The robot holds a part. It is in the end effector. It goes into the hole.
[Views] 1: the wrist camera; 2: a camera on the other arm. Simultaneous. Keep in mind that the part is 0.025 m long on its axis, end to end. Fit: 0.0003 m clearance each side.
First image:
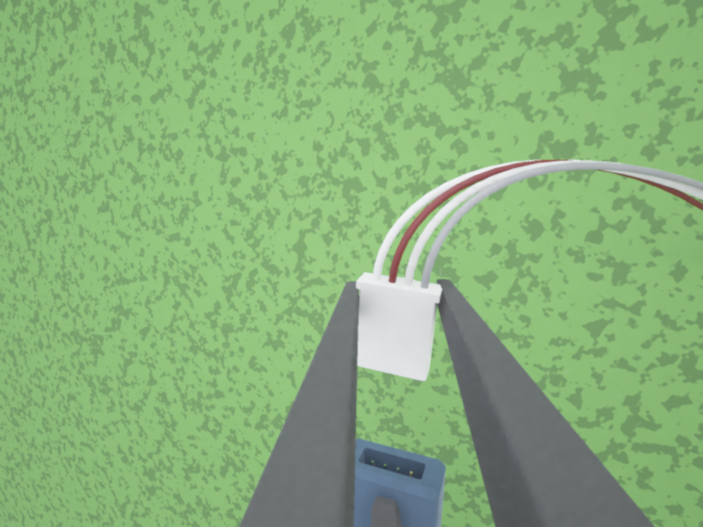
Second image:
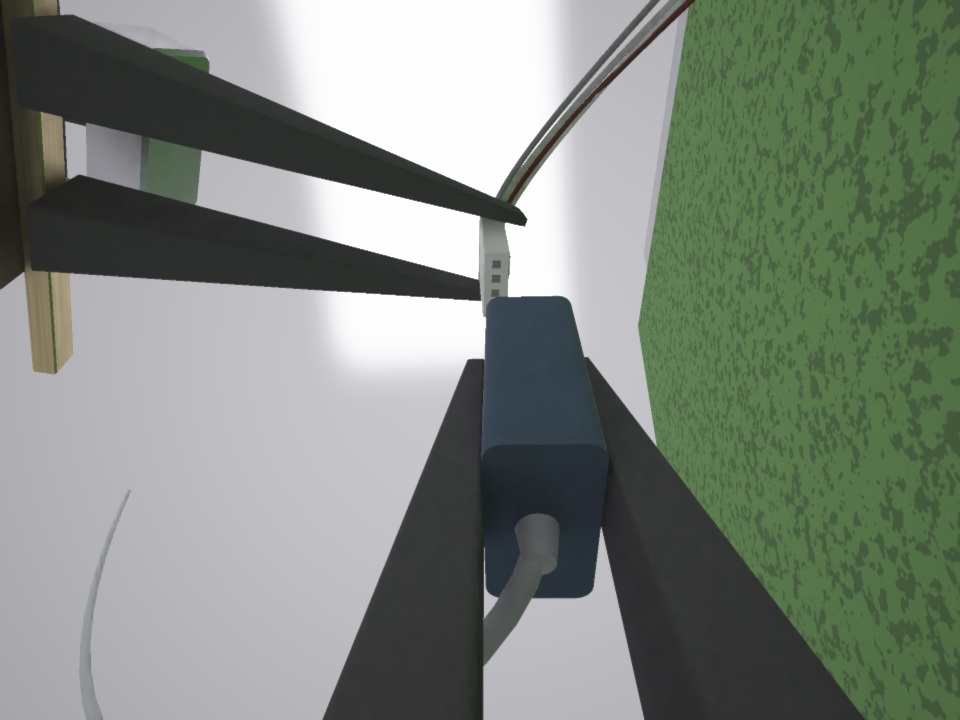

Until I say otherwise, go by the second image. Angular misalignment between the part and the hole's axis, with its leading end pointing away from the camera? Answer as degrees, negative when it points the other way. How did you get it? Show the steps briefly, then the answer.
Leading end at (495, 286)
20 mm back along its center line: (491, 253)
If it were straight, that would be at (495, 257)
The difference has a component of 4.1 px towards the camera
At about 3.21 px/mm, that's 4.1 / 3.21 = 1.3 mm
Its tail end leans asin(1.3 / 20) = 4° that way, so its leading end points away from the camera
Answer: 4
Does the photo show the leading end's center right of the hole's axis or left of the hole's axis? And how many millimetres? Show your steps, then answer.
Leading end at (495, 286), hole at (524, 360)
Gap along the axis ≈ 36.3 mm
Pushed straight in, it lands at (495, 359)
Its miss has a component of 28.3 px left
Scale that way ≈ 4.74 px/mm
Offset = 28.3 / 4.74 = 6.0 mm
Answer: left, 6.0 mm
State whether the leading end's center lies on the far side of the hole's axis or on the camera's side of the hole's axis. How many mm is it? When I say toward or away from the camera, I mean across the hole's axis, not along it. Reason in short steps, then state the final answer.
The second image: leading end at (495, 286), hole at (524, 360)
The first image: leading end at (392, 367), hole at (391, 462)
Let g be the gap along the axis, d the offset away from the second image's camera, and s the offset to the right in the second image
s ≈ -6.0 mm
In the second image it looks 20.2 mm out along the axis: 0.54 g - 0.84 d - 0.04 s = 20.2
In the first image it looks 24.0 mm out along the axis: 0.77 g + 0.18 d + 0.62 s = 24.0
Solving: g = 36.1 mm, d = -0.5 mm
Answer: camera's side, 0.5 mm
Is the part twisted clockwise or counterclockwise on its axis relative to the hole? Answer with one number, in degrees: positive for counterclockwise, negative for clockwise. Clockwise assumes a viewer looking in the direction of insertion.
3
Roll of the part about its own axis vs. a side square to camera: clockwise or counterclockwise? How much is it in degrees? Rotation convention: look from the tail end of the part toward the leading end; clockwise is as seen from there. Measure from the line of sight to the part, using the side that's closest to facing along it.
counterclockwise, 9°
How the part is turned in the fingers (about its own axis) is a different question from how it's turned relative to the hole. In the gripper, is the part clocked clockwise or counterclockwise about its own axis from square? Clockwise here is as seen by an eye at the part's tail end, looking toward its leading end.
clockwise
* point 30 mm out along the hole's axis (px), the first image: (395, 377)
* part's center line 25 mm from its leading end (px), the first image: (399, 284)
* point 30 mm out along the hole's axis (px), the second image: (519, 297)
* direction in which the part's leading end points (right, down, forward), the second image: [0.04, 0.58, -0.81]
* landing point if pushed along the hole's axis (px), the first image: (387, 476)
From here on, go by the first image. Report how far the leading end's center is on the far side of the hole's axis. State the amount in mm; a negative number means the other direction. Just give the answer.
-5.9
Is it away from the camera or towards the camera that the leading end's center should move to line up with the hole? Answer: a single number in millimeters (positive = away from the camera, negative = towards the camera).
5.9
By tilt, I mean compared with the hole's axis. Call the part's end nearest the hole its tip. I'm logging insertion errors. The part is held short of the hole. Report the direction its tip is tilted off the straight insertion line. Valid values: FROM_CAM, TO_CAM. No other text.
FROM_CAM
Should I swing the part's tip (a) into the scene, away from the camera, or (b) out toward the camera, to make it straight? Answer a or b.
b
